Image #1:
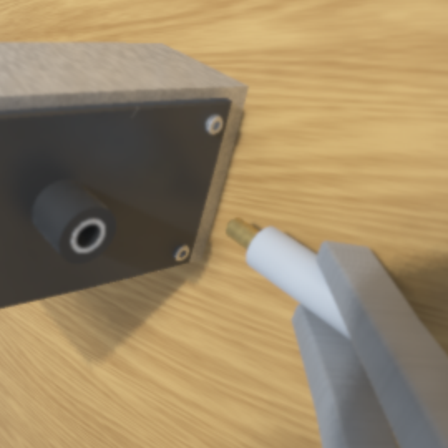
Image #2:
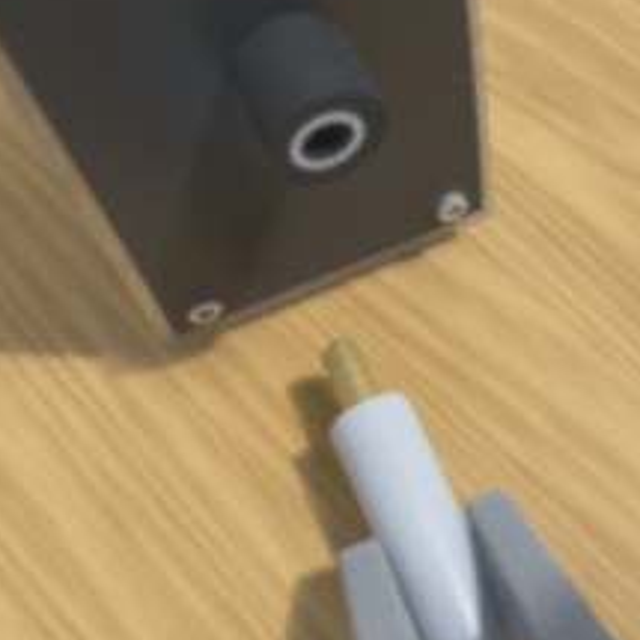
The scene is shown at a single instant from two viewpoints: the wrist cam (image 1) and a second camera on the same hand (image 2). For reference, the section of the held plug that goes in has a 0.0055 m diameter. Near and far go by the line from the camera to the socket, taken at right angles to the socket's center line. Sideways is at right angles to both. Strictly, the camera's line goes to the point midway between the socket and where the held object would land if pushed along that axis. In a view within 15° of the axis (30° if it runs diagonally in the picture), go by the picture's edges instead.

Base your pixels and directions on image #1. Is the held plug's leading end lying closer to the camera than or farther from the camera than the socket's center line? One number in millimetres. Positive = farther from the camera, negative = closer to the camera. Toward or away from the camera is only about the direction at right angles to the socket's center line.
36.6

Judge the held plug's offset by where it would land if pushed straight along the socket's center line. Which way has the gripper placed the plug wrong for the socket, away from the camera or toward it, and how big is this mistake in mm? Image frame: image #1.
Away from the camera, 36.6 mm.

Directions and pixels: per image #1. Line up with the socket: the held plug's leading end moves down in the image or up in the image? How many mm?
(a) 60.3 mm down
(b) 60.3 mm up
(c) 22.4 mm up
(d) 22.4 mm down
d

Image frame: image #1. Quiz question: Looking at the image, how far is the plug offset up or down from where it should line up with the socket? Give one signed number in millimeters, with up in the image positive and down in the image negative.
+22.4 mm

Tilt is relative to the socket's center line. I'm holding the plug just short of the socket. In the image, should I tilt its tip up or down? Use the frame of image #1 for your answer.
Up
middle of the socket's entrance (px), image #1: (88, 236)
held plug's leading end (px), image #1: (231, 225)
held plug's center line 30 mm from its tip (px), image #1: (322, 288)
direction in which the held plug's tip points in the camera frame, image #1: [-0.54, -0.40, 0.74]
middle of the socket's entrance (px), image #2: (327, 141)
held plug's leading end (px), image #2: (336, 348)
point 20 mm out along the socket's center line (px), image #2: (407, 301)
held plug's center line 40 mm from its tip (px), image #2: (459, 621)
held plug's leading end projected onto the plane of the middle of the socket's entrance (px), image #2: (336, 346)
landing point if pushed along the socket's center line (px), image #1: (231, 225)

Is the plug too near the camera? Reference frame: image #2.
No
